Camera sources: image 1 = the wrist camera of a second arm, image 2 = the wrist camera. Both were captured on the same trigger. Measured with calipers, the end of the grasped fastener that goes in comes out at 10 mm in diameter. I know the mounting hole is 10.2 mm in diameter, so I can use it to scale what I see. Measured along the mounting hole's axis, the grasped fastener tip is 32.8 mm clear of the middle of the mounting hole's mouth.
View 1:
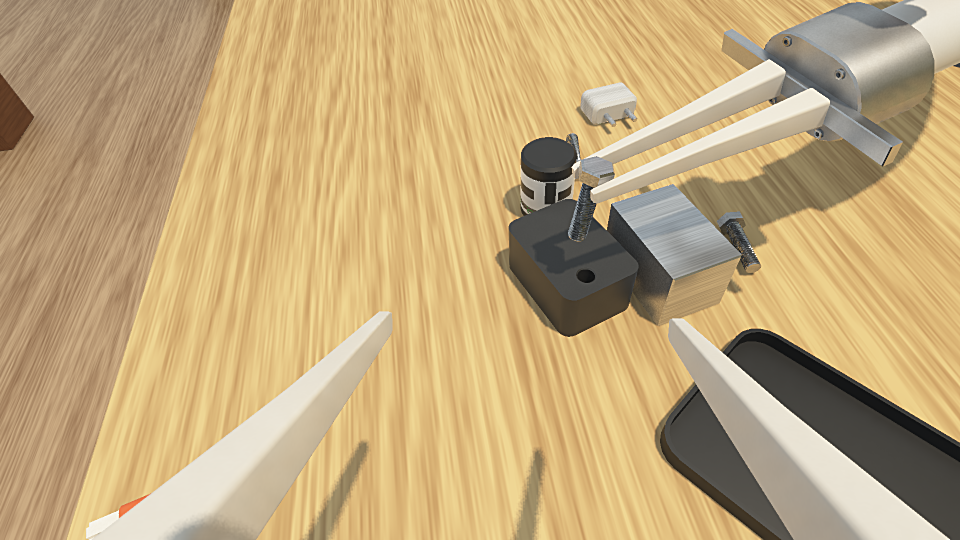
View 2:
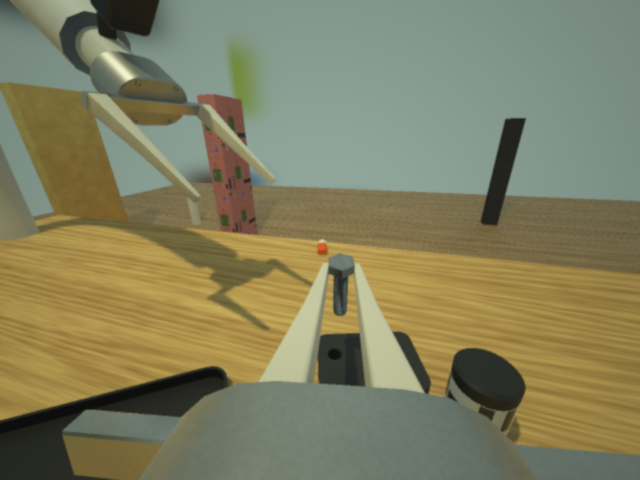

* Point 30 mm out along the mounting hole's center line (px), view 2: (335, 321)
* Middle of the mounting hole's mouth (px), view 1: (586, 275)
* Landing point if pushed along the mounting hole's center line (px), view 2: (339, 346)
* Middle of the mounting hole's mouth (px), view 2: (334, 353)
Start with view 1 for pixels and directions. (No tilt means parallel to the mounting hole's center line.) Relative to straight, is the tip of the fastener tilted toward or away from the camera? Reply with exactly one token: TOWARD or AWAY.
TOWARD
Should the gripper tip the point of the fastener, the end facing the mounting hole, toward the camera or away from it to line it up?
Away from it
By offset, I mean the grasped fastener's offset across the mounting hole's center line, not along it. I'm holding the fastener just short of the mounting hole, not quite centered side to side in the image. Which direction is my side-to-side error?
Leftward.
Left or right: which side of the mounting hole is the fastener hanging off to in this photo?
left
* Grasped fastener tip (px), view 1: (576, 235)
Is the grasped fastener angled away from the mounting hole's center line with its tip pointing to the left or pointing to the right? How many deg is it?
Left, 8°
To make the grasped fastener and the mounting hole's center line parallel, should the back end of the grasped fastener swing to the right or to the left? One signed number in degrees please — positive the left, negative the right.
8
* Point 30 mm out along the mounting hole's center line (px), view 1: (591, 239)
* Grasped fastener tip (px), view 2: (339, 311)
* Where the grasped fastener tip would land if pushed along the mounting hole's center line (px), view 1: (572, 275)
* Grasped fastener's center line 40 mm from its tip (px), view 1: (595, 174)
